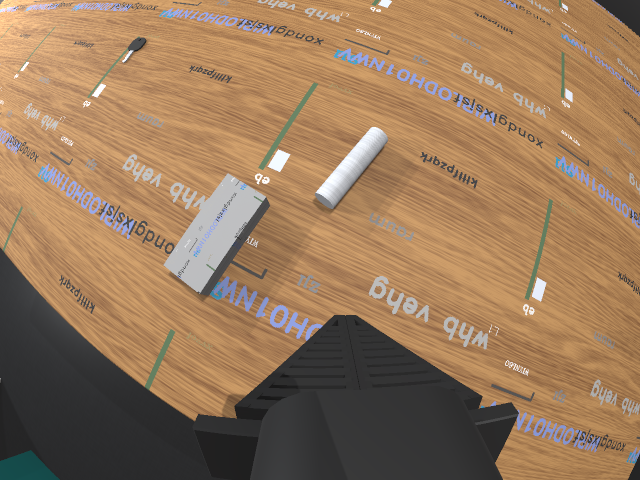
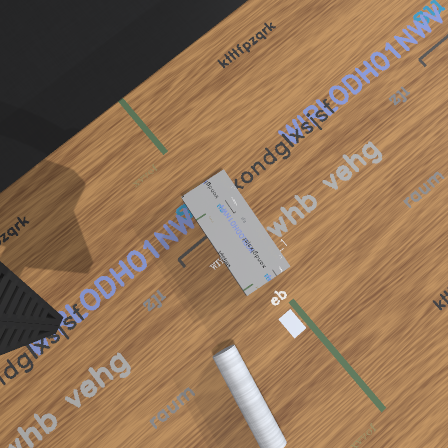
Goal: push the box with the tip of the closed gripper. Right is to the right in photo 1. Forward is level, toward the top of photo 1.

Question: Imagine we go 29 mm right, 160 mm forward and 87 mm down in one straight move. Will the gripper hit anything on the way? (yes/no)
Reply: no
